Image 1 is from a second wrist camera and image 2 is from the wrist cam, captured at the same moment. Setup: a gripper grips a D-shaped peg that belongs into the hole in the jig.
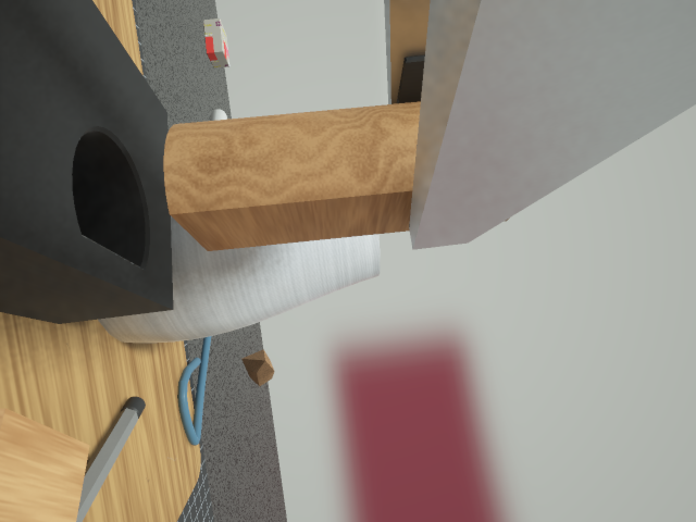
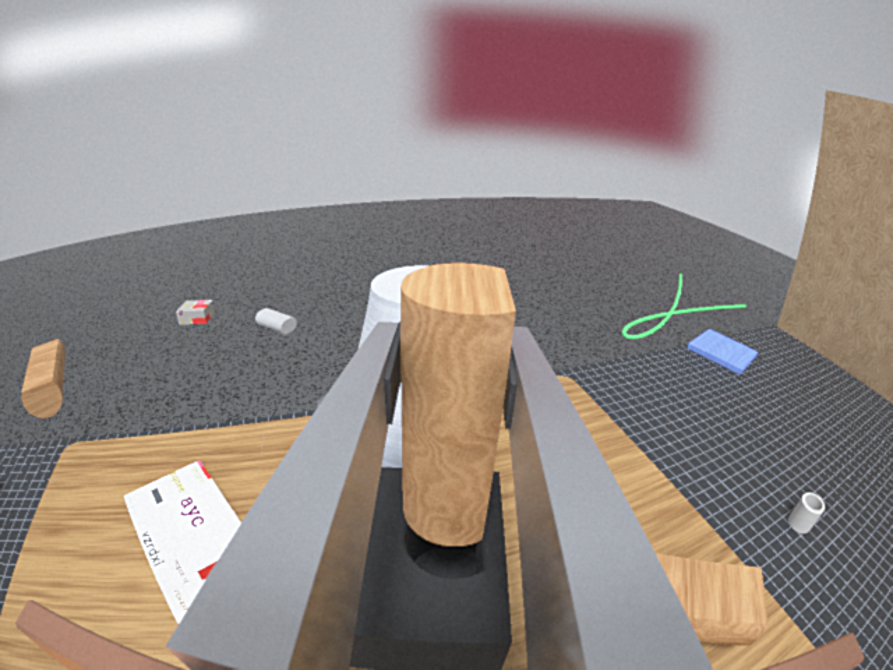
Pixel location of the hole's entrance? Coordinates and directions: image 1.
(117, 208)
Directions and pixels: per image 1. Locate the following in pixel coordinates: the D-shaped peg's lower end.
(189, 197)
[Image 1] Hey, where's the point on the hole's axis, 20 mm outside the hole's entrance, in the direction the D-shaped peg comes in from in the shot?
(193, 199)
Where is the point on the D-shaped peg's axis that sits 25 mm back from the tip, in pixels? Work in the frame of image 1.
(284, 187)
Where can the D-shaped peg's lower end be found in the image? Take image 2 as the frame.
(452, 506)
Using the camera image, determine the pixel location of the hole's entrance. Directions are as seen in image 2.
(453, 536)
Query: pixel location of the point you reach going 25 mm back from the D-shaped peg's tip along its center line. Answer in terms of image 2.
(456, 460)
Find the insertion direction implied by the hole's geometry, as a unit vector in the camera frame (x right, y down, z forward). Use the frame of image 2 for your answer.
[-0.03, 0.88, 0.47]
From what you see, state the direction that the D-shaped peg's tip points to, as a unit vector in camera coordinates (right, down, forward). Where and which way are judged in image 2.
[-0.04, 0.89, 0.46]
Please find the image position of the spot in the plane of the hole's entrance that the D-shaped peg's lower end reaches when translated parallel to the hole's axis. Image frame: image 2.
(451, 535)
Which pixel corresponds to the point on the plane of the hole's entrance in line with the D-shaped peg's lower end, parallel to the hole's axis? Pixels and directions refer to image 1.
(118, 205)
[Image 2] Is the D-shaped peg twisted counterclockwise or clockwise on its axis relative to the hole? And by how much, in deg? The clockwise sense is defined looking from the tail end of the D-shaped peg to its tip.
0°
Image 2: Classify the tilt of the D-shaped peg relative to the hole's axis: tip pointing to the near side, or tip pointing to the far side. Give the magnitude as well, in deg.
Near side, 1°
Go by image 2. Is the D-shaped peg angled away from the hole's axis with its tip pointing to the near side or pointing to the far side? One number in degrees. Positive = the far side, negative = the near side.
-1
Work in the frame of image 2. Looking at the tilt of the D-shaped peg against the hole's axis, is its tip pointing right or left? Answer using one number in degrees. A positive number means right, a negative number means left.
-1
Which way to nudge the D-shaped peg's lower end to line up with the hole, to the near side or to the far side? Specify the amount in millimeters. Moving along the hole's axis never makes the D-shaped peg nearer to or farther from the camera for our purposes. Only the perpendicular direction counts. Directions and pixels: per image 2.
Near side, 0.3 mm
